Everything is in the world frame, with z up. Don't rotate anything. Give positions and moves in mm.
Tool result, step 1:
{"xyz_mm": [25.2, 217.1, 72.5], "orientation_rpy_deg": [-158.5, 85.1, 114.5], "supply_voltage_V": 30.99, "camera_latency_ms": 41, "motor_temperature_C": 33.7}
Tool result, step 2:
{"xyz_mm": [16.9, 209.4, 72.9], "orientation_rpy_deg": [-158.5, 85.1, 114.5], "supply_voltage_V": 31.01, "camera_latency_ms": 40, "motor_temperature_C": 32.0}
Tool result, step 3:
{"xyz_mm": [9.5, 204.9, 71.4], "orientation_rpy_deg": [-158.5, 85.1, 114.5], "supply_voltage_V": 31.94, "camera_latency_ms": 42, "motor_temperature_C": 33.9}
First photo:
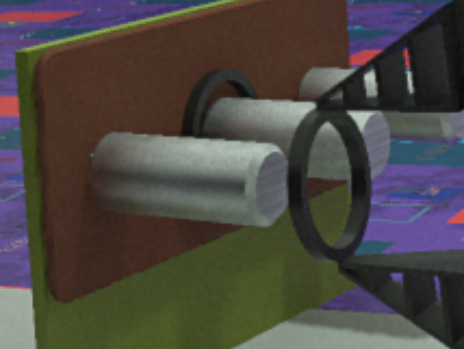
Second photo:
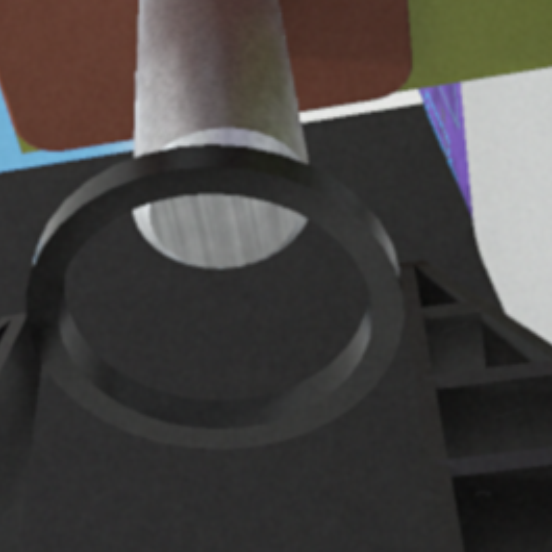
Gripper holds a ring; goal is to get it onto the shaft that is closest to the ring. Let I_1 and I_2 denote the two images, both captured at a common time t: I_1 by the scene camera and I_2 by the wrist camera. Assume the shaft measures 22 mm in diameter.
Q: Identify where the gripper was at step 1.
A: [25.2, 217.1, 72.5]
